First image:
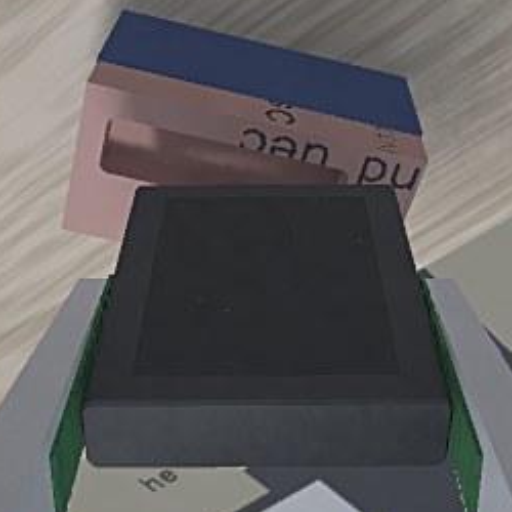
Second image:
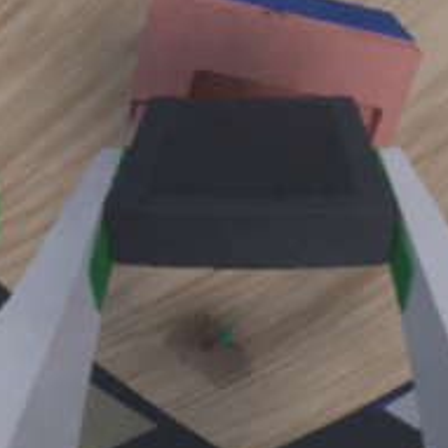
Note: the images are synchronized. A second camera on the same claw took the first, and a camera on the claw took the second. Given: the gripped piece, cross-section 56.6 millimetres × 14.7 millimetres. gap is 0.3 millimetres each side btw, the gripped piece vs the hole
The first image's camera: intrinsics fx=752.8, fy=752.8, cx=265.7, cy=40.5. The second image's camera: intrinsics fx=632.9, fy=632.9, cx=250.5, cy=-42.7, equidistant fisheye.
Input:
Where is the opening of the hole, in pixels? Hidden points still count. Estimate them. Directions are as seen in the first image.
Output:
[223, 171]
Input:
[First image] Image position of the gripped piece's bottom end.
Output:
[265, 210]
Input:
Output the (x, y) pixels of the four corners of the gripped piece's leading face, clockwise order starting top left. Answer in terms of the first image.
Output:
[137, 185], [392, 184], [388, 234], [141, 236]
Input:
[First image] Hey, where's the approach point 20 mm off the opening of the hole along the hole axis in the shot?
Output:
[216, 225]
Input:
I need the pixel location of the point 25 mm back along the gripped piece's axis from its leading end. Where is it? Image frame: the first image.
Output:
[265, 292]
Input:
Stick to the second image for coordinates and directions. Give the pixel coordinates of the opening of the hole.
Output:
[284, 112]
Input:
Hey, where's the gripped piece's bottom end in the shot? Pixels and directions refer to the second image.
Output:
[251, 121]
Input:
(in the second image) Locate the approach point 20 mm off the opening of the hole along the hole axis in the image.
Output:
[291, 144]
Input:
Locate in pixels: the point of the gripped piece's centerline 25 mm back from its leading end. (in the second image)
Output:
[251, 165]
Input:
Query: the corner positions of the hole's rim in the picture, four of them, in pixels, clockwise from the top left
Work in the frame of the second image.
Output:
[194, 67], [384, 108], [368, 152], [183, 114]
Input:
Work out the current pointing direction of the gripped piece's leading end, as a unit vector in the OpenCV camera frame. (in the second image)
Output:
[0.01, -0.18, 0.98]
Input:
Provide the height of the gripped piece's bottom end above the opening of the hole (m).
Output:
0.0110
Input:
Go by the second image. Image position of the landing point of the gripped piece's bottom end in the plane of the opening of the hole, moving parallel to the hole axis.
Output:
[250, 104]
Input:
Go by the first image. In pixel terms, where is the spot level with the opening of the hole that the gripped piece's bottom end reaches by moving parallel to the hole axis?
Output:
[266, 182]
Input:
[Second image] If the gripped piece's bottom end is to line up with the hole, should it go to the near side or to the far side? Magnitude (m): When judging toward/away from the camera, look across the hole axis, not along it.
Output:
0.0040 m to the far side
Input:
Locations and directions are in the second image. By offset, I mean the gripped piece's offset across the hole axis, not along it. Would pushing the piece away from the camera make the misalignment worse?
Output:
No
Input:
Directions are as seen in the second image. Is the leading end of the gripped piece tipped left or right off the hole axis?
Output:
right
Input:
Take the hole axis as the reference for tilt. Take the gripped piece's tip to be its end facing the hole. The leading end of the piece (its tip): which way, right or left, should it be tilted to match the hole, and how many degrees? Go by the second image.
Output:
Left, 1.9°
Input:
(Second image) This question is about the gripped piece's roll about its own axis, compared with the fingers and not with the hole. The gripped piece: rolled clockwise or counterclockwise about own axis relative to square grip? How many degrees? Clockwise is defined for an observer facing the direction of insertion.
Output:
0.1 degrees counterclockwise
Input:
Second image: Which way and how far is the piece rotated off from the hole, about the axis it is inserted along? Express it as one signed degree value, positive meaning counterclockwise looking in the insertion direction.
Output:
+14.2°
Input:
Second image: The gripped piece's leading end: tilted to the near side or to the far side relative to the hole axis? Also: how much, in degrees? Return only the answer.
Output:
0.5 degrees to the far side
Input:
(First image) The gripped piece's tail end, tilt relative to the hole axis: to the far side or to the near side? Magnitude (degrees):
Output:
0.1 degrees to the far side
